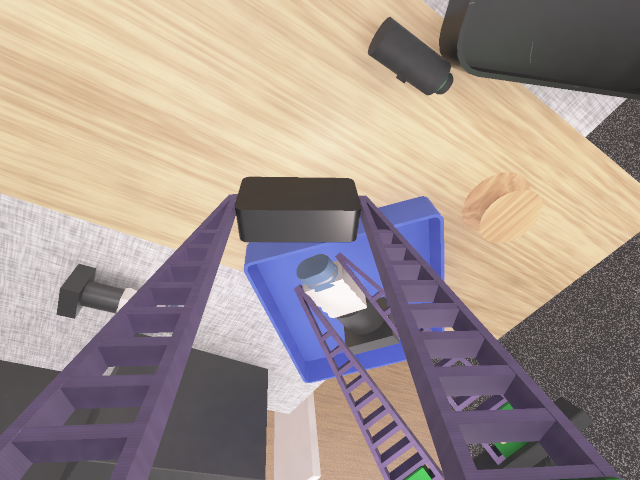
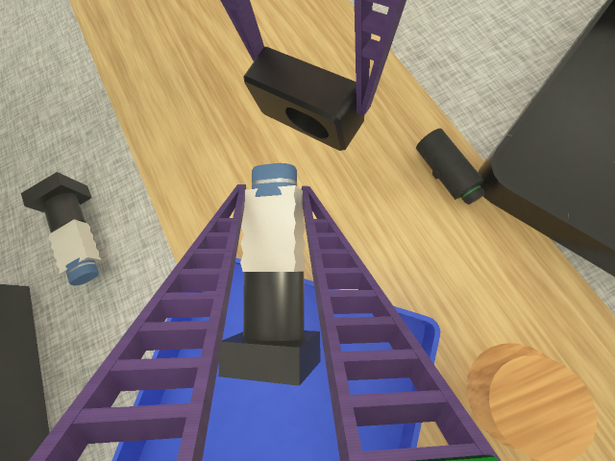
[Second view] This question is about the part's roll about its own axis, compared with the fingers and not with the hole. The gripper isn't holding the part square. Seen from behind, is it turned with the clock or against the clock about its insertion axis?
It's turned against the clock.
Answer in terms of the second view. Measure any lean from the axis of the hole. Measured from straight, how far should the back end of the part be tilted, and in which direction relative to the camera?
10°, away from the camera
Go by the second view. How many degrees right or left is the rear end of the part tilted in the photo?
31° right.
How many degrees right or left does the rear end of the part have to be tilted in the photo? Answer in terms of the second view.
31° left.
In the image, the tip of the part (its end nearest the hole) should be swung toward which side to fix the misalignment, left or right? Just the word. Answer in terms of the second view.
right
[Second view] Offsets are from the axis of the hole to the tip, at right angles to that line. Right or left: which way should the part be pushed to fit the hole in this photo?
It should be pushed to the right.
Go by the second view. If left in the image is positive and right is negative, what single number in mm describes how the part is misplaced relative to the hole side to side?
+0.7 mm
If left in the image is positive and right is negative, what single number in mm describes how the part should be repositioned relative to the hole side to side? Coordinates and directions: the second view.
-0.7 mm
